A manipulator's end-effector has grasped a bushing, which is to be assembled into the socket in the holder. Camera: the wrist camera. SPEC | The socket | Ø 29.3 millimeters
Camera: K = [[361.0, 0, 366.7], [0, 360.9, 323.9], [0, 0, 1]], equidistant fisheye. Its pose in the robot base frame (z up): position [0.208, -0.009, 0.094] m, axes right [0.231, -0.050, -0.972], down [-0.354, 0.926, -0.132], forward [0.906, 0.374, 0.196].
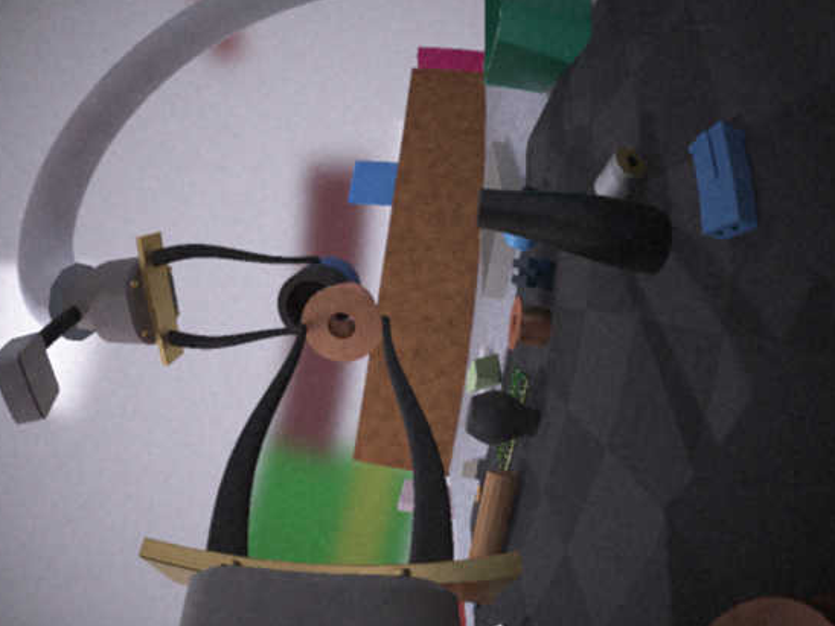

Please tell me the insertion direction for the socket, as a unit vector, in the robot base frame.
[1.00, 0.00, 0.09]
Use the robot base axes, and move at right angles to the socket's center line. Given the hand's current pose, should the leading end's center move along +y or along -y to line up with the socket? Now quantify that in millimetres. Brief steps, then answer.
Move right ≈ -20.3 mm, along [0.09, -0.05, -1.00]
Move toward the bottom of the picture ≈ 1.0 mm, along [0.00, 1.00, -0.05]
y: -20.3 × -0.05 + 1.0 × 1.0 = 2.0 mm
Answer: +y, 2.0 mm
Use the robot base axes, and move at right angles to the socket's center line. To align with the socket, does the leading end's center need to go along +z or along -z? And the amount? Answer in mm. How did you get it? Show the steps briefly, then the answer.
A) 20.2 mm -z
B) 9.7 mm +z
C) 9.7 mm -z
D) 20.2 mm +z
Move right ≈ -20.3 mm, along [0.09, -0.05, -1.00]
Move toward the bottom of the picture ≈ 1.0 mm, along [0.00, 1.00, -0.05]
z: -20.3 × -1.0 + 1.0 × -0.05 = 20.2 mm
Answer: D
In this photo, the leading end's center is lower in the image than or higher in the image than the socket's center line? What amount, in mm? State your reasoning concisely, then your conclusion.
Leading end at x=349, y=308, socket at x=311, y=307
Gap along the axis ≈ 0.7 mm
Pushed straight in, it lands at x=349, y=307
Its miss has a component of 1.9 px toward the top of the picture
Scale that way ≈ 1.84 px/mm
Offset = 1.9 / 1.84 = 1.0 mm
Answer: Higher, 1.0 mm
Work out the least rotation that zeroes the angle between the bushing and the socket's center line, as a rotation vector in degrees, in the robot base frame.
[0, 2, 1]
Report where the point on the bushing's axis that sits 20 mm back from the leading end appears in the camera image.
x=342, y=323
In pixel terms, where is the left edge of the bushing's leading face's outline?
x=323, y=307
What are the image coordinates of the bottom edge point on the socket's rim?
x=313, y=333
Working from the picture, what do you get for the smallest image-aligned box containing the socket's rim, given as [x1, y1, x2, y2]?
[285, 280, 338, 333]
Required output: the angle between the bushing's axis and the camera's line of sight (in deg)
22°
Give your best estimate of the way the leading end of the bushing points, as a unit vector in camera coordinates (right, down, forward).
[0.11, -0.39, 0.92]
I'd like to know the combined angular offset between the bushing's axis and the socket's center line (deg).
2°
